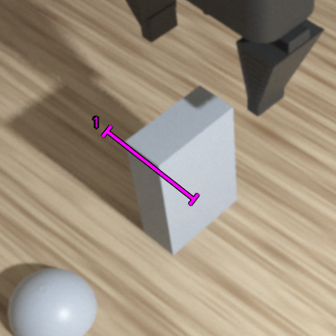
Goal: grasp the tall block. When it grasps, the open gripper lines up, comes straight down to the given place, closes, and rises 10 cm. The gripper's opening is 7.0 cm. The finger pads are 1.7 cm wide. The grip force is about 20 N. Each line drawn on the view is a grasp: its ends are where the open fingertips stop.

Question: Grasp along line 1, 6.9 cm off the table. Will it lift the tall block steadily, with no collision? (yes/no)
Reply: yes
